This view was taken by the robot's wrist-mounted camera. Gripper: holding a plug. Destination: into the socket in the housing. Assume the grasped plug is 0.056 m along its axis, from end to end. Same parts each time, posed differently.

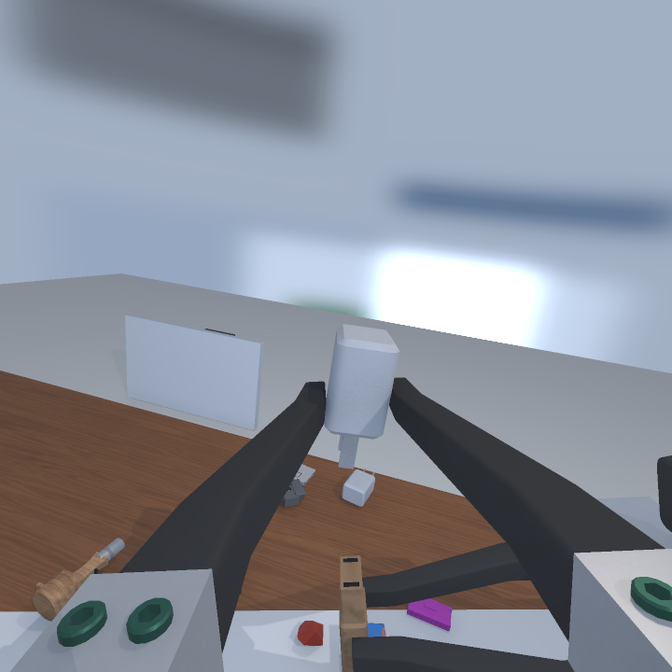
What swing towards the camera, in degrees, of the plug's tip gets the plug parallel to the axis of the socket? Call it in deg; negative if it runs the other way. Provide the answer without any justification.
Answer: 0

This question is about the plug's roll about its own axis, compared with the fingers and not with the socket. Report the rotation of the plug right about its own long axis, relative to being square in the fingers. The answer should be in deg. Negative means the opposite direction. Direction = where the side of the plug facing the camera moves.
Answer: 0

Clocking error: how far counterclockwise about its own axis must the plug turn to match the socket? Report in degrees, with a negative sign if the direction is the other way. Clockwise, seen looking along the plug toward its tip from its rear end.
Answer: 0

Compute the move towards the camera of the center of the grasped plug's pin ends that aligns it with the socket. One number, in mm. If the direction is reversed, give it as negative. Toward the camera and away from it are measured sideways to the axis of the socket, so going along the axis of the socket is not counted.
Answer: 4

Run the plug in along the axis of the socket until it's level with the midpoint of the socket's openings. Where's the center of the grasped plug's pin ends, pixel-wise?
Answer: [350, 563]

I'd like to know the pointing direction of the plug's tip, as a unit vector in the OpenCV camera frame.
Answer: [-0.15, 0.96, 0.24]

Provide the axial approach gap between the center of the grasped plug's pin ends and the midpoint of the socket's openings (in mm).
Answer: 56

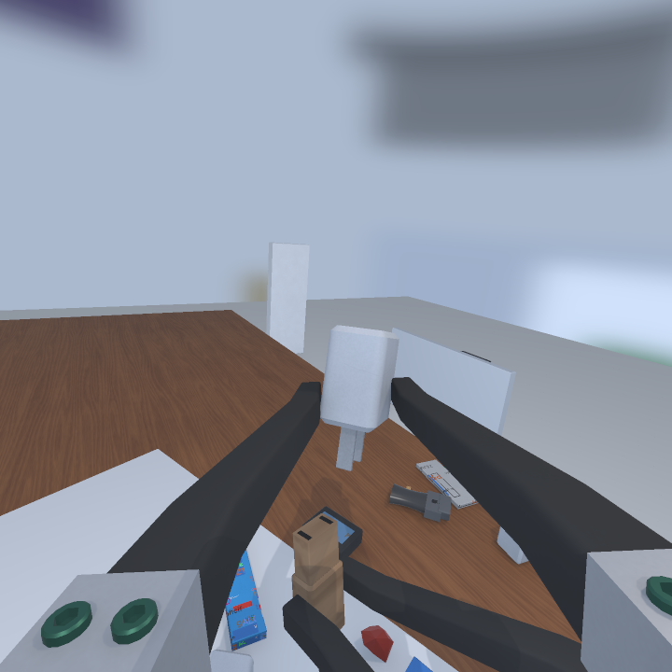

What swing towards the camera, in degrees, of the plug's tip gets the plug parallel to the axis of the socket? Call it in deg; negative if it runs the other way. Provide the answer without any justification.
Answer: -7

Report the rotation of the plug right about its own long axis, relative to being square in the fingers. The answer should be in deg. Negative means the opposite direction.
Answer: -20

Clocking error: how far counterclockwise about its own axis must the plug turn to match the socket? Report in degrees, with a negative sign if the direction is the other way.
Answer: -21

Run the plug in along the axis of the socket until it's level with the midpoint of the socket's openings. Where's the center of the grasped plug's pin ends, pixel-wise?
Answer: [350, 525]

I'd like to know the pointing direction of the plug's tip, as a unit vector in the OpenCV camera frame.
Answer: [-0.13, 0.99, 0.01]

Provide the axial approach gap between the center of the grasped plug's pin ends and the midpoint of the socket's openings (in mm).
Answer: 28

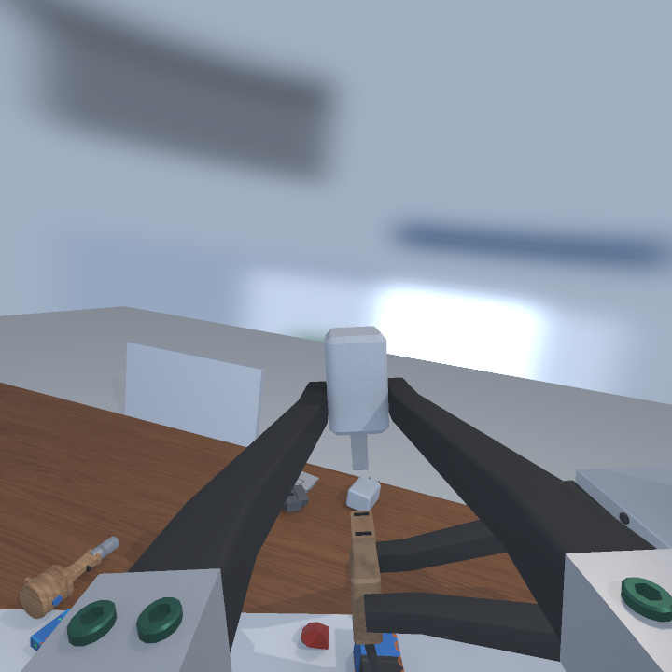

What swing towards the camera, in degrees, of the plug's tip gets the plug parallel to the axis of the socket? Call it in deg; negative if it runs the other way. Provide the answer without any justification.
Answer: 0

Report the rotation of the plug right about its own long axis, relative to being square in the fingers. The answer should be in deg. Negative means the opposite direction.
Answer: 0

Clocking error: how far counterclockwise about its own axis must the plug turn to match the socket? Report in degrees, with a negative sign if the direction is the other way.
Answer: 0

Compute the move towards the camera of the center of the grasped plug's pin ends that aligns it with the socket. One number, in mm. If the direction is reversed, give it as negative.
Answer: 0

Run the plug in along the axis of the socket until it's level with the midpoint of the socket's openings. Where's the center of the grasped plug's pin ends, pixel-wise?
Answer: [362, 523]

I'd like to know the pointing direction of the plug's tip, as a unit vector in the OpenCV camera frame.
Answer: [0.05, 0.99, 0.16]

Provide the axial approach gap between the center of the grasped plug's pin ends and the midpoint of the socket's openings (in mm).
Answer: 29

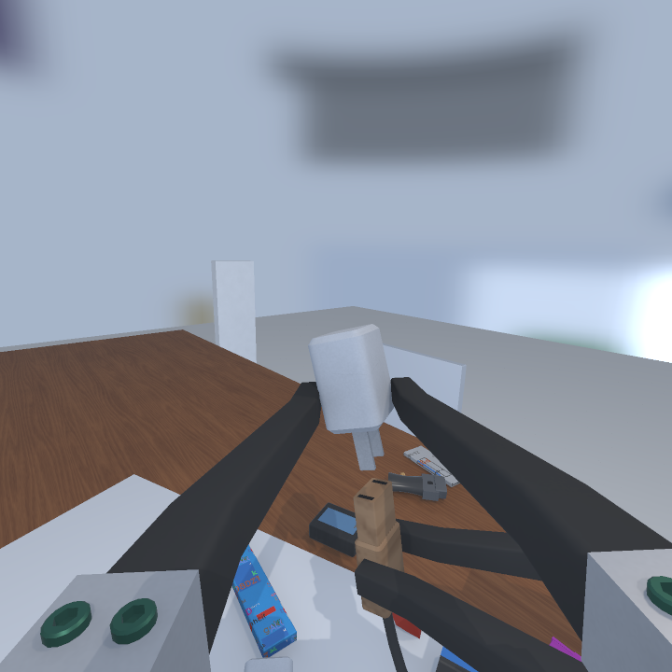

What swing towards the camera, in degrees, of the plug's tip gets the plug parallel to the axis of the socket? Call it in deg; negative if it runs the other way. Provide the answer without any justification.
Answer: -3

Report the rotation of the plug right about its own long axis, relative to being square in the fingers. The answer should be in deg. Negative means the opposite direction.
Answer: -22

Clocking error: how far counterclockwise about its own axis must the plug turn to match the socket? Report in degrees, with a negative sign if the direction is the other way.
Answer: -11

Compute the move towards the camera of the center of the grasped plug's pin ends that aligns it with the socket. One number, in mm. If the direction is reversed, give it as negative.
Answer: -2

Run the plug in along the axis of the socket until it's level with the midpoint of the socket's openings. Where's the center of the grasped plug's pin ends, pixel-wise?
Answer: [376, 491]

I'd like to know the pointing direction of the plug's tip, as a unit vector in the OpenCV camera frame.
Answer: [0.22, 0.98, 0.05]

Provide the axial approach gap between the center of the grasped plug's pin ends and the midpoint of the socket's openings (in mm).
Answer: 13

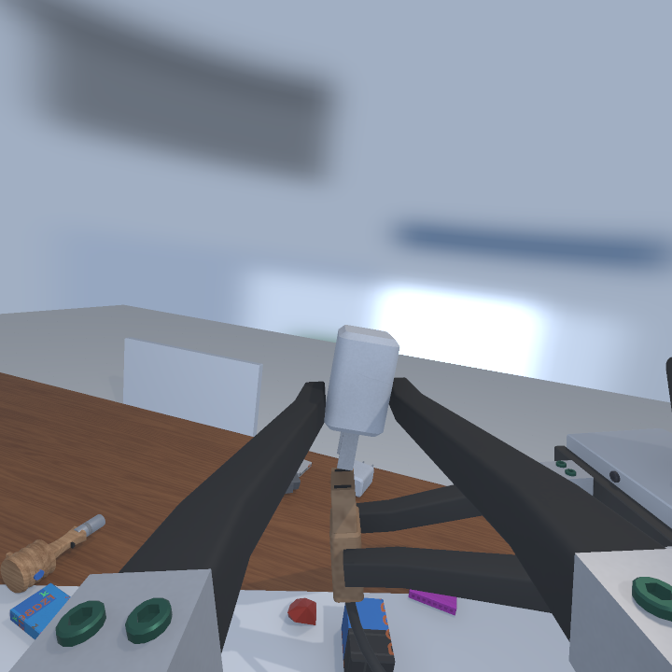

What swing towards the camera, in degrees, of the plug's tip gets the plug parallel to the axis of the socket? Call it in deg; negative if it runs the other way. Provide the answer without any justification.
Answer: -1

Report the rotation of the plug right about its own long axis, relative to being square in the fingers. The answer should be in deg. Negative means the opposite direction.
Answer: 0

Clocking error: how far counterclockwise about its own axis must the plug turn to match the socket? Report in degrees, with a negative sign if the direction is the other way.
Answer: 0

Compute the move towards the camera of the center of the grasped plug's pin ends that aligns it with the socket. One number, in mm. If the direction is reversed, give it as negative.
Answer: 1

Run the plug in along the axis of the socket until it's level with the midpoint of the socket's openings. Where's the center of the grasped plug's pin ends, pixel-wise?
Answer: [345, 476]

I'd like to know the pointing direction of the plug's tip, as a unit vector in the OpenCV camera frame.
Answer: [-0.17, 0.98, 0.14]

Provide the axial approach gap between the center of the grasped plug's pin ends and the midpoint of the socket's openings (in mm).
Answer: 7

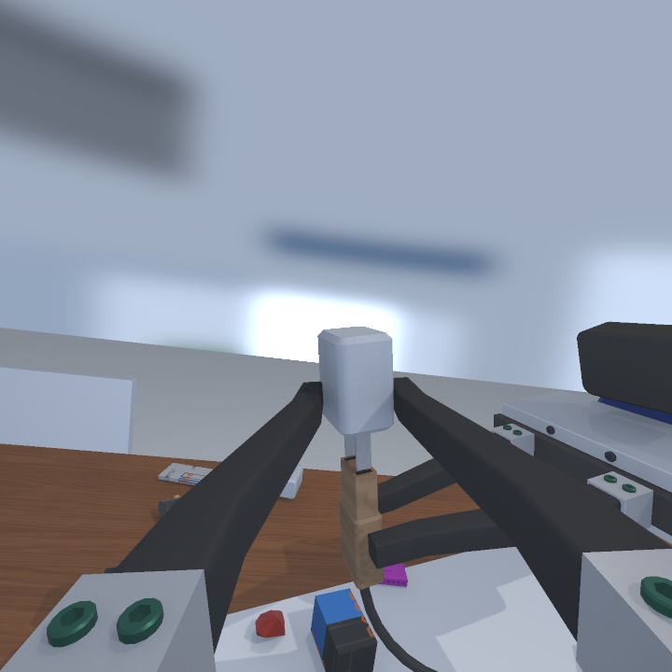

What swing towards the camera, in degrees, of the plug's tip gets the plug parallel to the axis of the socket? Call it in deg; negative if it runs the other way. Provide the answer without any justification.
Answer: 0

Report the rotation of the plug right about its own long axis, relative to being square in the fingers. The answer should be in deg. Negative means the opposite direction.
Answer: 19

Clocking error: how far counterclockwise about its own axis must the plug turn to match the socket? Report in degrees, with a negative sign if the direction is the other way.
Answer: 0

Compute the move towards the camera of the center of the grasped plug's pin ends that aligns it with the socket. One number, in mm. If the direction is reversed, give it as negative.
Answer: 0

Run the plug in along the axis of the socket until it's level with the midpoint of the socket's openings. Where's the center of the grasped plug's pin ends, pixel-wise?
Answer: [357, 464]

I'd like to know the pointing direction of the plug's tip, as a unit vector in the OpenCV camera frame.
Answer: [0.05, 0.99, 0.16]

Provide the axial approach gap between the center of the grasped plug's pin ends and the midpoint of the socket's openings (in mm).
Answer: 1
